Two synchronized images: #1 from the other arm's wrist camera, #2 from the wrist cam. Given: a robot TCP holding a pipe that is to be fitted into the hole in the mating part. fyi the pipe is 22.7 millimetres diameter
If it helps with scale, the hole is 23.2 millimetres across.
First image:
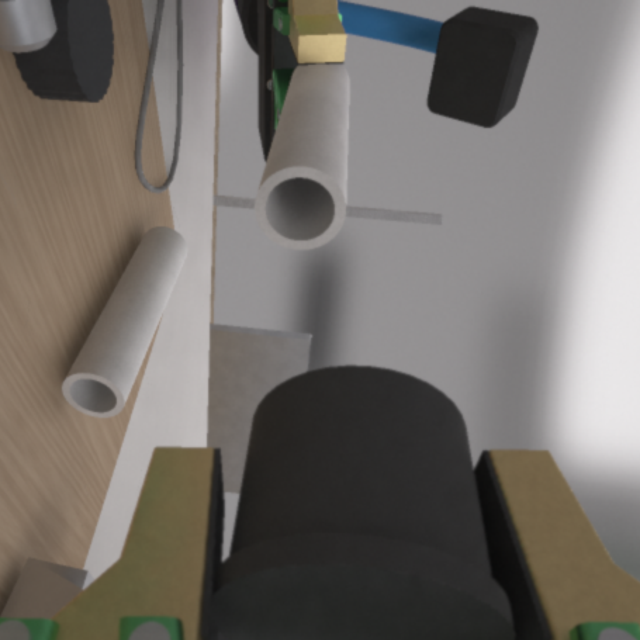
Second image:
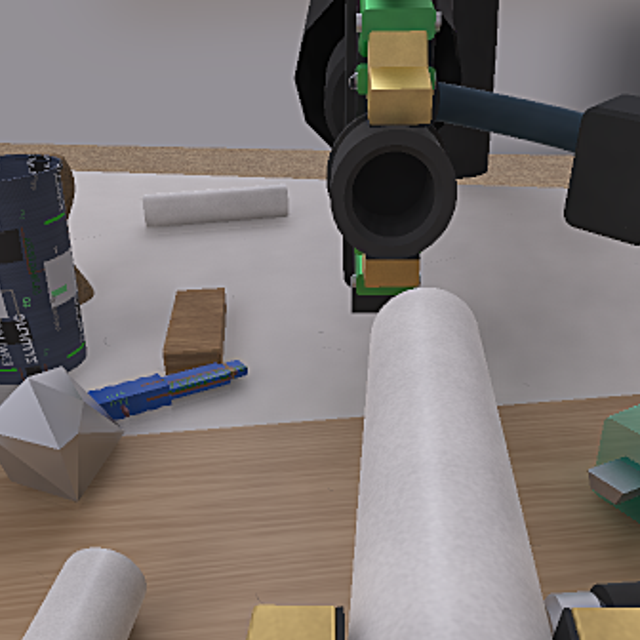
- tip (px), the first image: [299, 210]
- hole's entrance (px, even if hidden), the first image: [355, 438]
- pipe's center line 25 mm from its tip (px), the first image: [306, 168]
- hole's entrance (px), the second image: [393, 197]
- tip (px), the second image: [423, 338]
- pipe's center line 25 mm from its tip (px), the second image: [428, 391]
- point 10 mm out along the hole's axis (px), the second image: [395, 206]
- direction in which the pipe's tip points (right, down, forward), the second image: [0.11, -0.52, 0.85]
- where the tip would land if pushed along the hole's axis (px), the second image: [402, 249]
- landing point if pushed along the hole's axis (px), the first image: [269, 416]
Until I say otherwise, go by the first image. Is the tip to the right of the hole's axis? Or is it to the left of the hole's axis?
left
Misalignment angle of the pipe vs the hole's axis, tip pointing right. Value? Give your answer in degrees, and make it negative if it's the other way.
0
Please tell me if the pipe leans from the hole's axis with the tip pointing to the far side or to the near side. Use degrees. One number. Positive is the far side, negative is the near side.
-4
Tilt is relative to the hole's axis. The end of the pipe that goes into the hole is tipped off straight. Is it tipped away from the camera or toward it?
toward
